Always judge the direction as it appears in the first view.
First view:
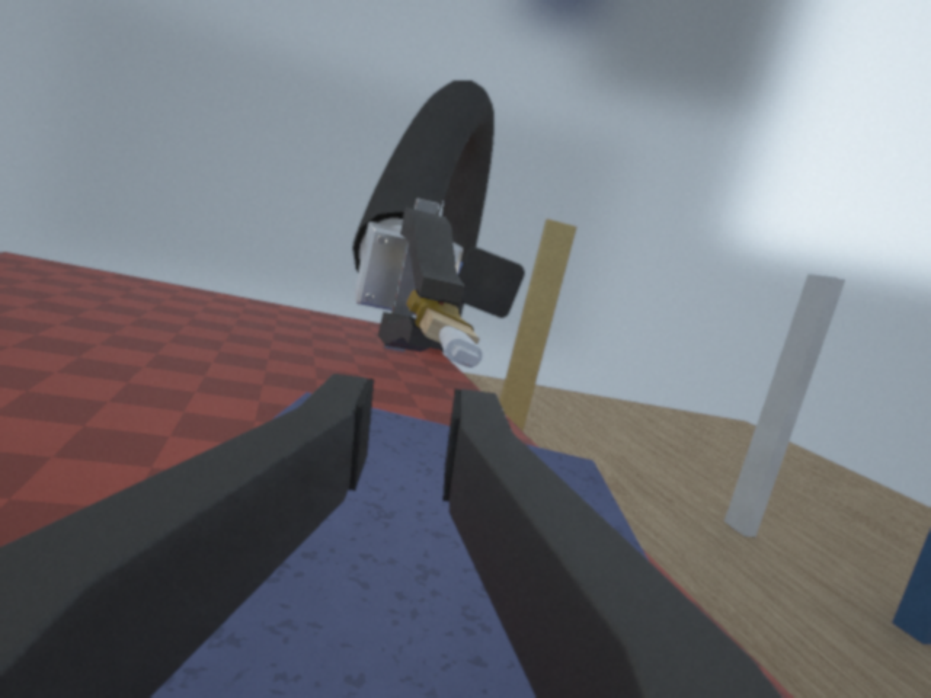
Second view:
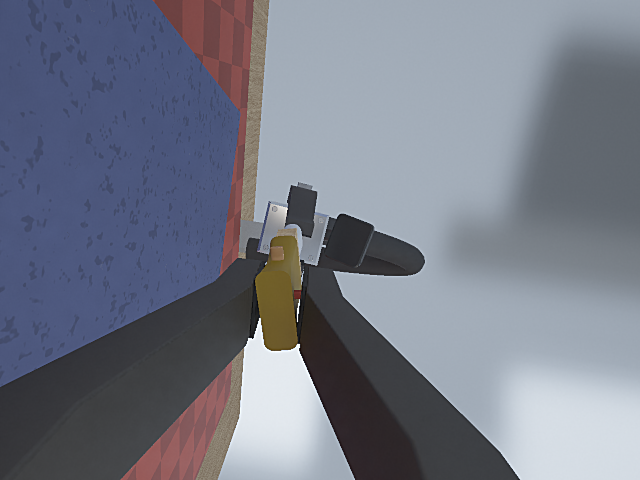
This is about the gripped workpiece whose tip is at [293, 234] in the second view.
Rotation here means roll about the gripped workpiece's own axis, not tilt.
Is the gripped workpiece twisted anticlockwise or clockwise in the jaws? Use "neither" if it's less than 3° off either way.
clockwise
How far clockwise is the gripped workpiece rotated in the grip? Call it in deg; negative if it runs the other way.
+12
